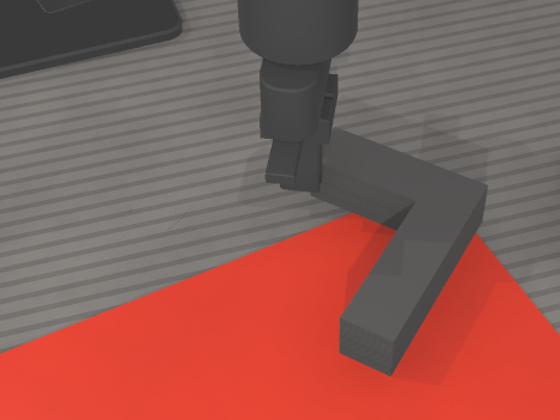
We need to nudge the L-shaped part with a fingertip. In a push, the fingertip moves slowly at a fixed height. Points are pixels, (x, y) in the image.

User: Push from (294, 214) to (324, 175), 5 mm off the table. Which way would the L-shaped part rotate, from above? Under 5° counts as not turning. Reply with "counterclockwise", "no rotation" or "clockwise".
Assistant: clockwise
